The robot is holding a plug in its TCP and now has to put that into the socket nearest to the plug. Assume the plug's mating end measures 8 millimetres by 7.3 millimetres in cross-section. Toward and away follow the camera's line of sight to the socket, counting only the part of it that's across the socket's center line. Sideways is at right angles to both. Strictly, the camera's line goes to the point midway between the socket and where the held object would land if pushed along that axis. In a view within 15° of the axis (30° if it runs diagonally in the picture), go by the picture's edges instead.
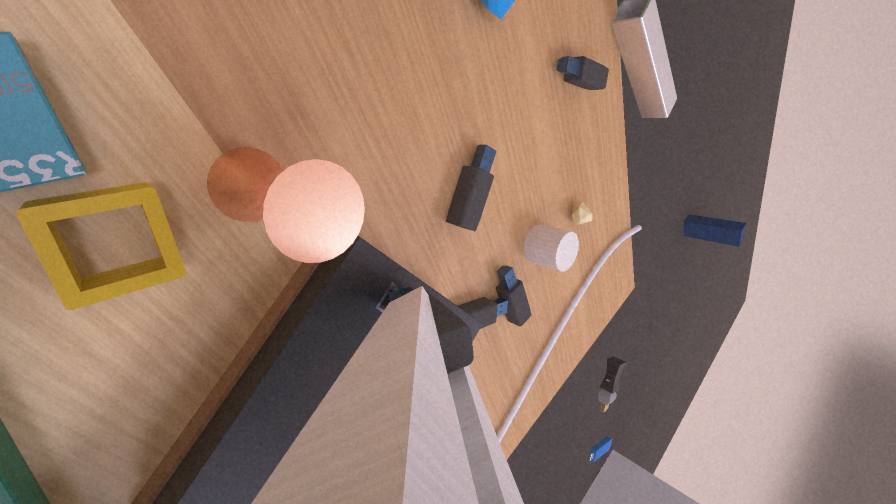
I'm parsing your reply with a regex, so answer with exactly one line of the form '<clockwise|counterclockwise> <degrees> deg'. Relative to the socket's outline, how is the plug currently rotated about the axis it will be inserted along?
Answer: clockwise 42.3 deg

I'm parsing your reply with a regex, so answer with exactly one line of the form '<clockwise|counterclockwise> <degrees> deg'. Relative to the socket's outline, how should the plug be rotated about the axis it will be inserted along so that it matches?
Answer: counterclockwise 42.3 deg

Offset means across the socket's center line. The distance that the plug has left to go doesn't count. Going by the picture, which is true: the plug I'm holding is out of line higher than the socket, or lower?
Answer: higher

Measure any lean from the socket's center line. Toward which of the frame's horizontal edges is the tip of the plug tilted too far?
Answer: Toward the top edge

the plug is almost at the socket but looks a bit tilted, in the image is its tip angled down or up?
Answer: its tip is angled up.

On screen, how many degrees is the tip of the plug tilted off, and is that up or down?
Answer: 8.3°, up

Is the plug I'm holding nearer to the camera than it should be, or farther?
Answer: It's farther than it should be.

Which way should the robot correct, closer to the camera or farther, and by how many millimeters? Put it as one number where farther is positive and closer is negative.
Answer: -0.8 mm

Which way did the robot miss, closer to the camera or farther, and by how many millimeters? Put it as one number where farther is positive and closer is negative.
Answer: +0.8 mm
